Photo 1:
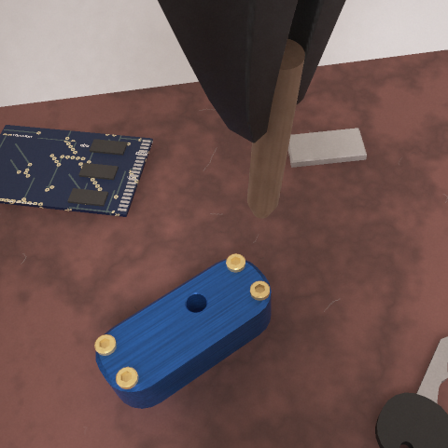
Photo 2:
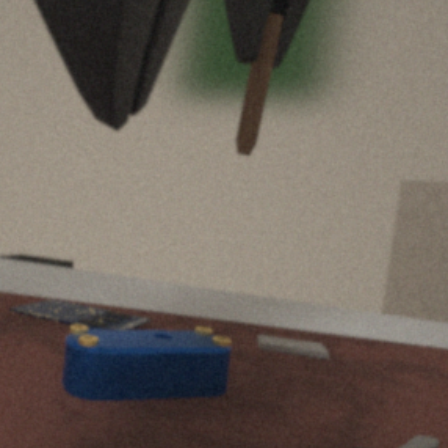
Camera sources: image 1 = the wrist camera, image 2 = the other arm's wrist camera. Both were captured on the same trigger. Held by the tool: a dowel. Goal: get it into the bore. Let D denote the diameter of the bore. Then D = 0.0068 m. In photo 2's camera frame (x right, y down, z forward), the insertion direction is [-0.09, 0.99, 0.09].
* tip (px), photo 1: x=261, y=210
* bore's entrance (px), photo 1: x=196, y=302
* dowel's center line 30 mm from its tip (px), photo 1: x=275, y=104
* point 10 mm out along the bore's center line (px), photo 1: x=192, y=287
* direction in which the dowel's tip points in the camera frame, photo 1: [-0.06, 0.45, 0.89]
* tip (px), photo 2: x=243, y=154
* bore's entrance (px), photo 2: x=163, y=336
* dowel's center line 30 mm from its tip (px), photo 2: x=264, y=52
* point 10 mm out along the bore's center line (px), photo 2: x=165, y=309
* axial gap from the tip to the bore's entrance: 64.6 mm
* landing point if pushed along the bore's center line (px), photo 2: x=220, y=357
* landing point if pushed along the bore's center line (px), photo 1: x=265, y=341
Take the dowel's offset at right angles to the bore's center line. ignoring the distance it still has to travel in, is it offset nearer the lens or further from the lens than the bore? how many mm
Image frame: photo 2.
nearer the lens, 17.0 mm
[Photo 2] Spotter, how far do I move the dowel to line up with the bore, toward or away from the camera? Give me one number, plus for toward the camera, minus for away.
-17.0 mm
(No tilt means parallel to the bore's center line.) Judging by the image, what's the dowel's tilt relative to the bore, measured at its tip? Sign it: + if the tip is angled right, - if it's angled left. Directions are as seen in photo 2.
-5°
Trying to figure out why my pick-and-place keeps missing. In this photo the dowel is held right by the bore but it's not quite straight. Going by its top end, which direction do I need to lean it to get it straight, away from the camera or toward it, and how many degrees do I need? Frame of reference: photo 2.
Away from the camera, 5°
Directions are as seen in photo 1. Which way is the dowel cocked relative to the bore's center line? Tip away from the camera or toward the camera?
away
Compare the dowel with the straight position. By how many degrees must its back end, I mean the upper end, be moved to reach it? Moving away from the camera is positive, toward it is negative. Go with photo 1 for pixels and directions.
+5°
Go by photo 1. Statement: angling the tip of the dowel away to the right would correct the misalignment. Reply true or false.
true
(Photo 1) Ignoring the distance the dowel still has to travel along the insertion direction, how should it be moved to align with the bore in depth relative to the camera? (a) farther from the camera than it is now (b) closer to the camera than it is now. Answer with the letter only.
a
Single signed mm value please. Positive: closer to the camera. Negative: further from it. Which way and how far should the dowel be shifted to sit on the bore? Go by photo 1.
-17.3
